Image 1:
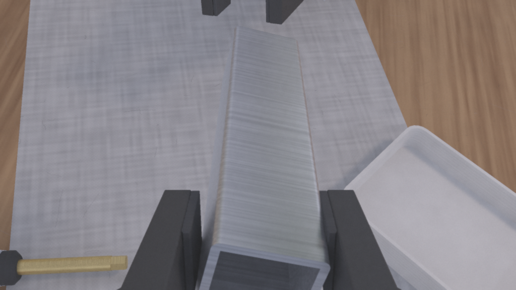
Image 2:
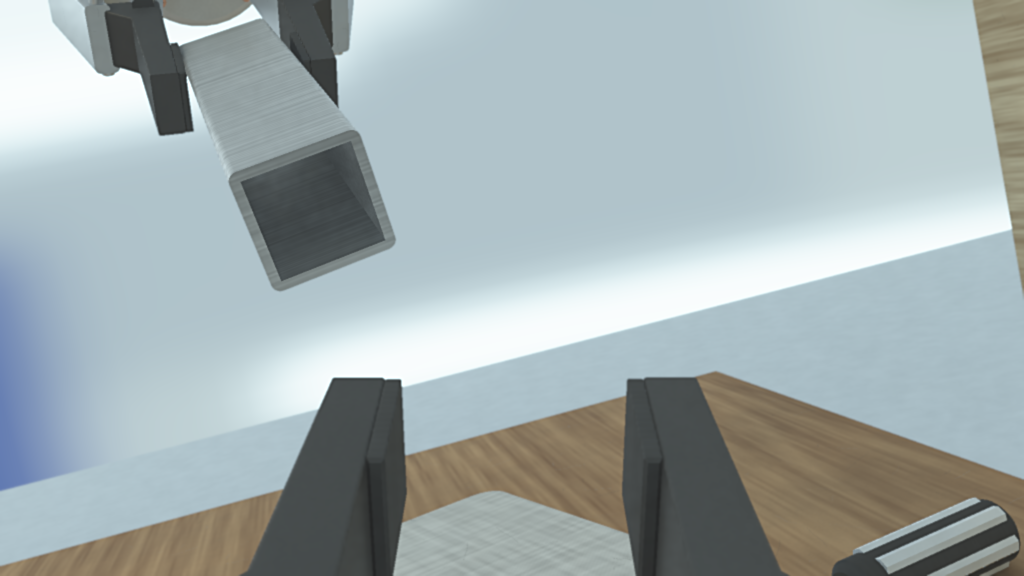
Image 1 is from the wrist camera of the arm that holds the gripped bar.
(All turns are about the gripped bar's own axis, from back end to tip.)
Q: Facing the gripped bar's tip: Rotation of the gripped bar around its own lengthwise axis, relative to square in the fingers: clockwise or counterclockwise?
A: counterclockwise
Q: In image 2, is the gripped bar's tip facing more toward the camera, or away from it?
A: toward
